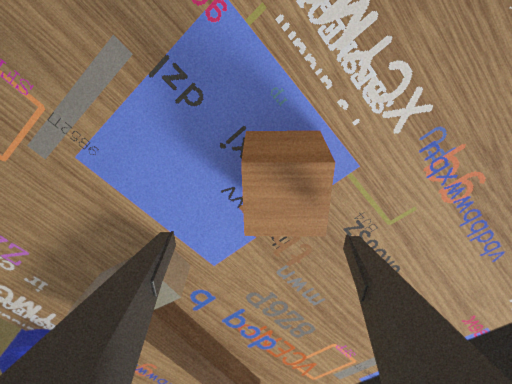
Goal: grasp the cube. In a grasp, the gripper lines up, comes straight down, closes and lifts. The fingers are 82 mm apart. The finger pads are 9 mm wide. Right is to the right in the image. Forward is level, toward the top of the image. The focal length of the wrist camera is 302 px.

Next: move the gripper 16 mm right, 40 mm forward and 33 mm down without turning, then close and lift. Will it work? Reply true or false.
false

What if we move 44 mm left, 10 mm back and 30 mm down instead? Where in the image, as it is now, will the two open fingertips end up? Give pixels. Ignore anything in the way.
(116, 218) and (255, 220)

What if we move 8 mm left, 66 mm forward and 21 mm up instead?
(106, 116) and (366, 120)

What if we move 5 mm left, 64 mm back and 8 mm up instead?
(178, 333) and (322, 337)

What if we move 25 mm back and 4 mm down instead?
(183, 270) and (335, 273)

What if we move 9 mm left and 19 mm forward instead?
(150, 205) and (330, 208)

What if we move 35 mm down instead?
(190, 199) and (330, 201)

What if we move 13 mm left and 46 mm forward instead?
(129, 149) and (330, 152)

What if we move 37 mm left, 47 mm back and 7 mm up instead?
(116, 312) and (266, 315)
